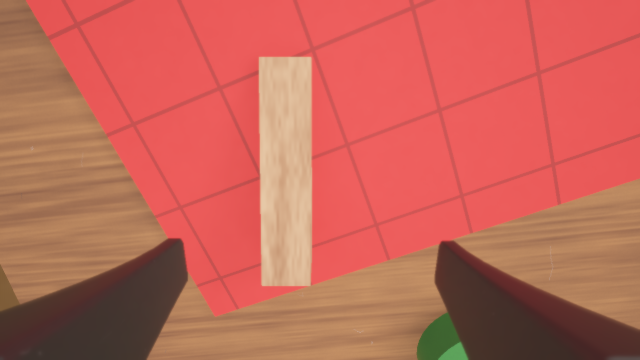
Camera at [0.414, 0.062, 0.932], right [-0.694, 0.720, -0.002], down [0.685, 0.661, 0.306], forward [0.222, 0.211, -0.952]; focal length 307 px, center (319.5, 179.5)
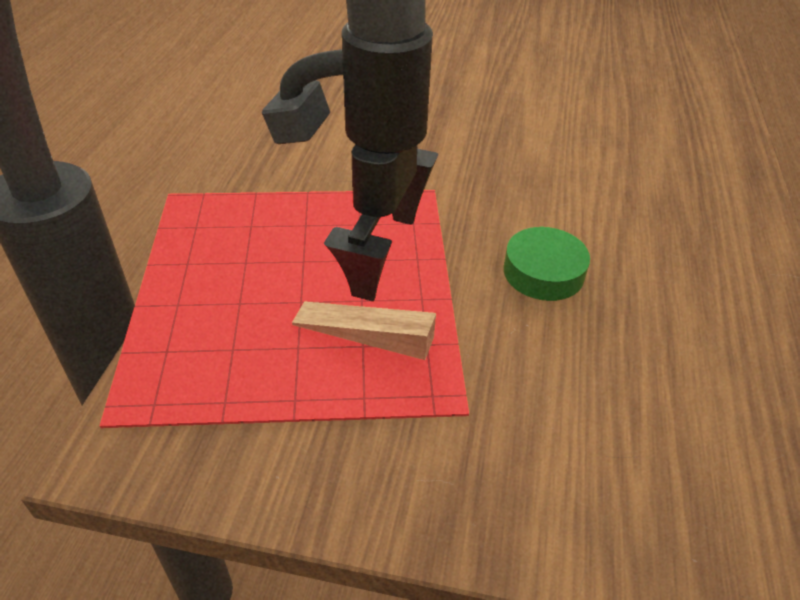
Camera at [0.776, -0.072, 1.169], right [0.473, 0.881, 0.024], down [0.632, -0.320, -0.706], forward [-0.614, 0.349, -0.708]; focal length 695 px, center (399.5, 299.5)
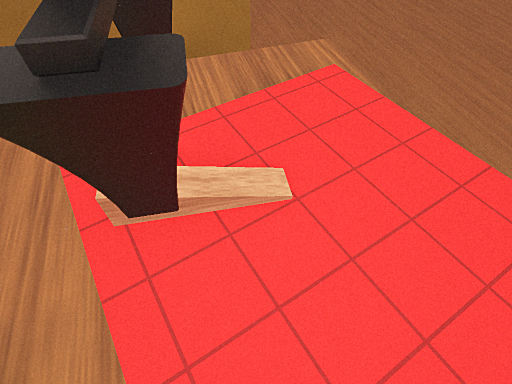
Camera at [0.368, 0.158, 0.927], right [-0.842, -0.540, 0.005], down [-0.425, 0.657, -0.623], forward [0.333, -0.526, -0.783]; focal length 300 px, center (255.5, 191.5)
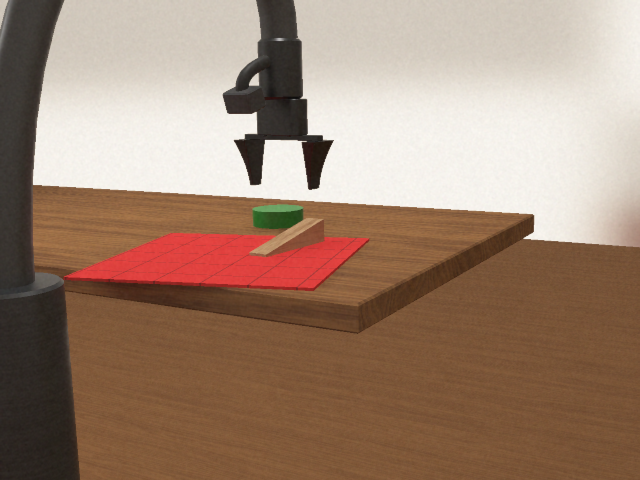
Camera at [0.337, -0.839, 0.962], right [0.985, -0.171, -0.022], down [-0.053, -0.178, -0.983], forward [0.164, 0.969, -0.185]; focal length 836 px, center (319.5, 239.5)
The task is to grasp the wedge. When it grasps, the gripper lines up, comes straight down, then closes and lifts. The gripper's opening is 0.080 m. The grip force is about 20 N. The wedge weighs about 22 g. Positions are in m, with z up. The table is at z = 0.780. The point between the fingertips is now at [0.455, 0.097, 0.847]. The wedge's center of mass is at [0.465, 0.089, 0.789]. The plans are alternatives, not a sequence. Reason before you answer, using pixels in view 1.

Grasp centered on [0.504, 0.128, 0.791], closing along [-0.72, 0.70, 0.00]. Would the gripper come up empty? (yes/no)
Open fingertips: [220, 295] and [365, 291]
Their height above the table: 0.011 m
Way in: clear.
Between the pads: nothing. They close 0.008 m to the side of it.
Answer: yes

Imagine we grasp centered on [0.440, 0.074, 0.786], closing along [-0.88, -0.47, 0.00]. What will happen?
Open fingertips: [281, 214] and [323, 54]
Their height above the table: 0.006 m
Way in: a finger hits the wedge at [287, 236].
Answer: A finger hits the wedge on the way in.
